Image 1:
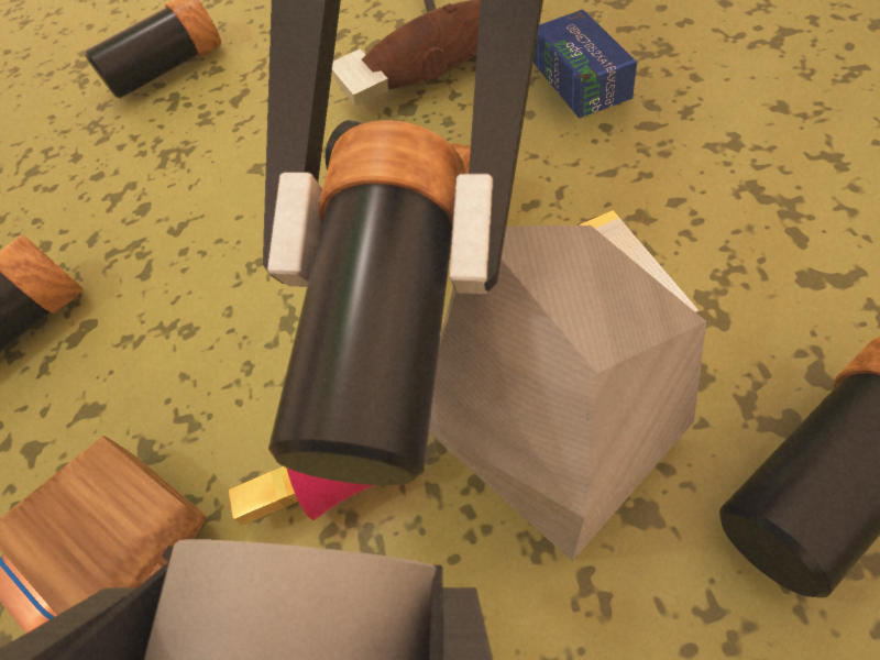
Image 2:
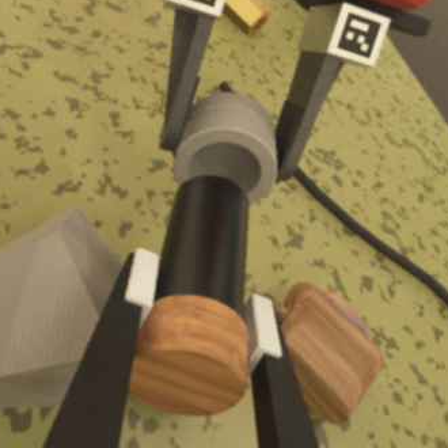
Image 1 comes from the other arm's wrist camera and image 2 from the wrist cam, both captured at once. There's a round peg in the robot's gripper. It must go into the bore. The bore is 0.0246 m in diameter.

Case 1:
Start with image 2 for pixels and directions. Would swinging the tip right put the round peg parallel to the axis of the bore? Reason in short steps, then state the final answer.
Tip at (211, 201)
50 mm back along its center line: (190, 347)
If it were straight, that would be at (196, 348)
The difference has a component of 6.6 px left
At about 4.33 px/mm, that's 6.6 / 4.33 = 1.5 mm
Its rear end leans asin(1.5 / 50) = 2° that way, so its tip points right
Answer: no

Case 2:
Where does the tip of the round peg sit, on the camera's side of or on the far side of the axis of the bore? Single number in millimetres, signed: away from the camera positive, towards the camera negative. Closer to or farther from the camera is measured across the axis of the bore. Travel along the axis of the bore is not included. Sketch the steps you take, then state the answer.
Image 2: tip at (211, 201), bore at (224, 171)
Image 1: tip at (345, 470), bore at (310, 555)
Let g be the gap along the axis, d the offset away from image 2's camera, and s the offset to the right in image 2
s ≈ -3.3 mm
In image 2 it looks 9.7 mm out along the axis: 0.62 g + 0.78 d + 0.01 s = 9.7
In image 1 it looks 12.4 mm out along the axis: 1.0 g - 0.05 d = 12.4
Solving: g = 12.5 mm, d = 2.5 mm
Answer: 2.5
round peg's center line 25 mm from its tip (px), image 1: (371, 323)
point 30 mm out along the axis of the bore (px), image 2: (219, 237)
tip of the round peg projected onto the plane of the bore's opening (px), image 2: (214, 176)
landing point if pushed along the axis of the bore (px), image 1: (332, 558)
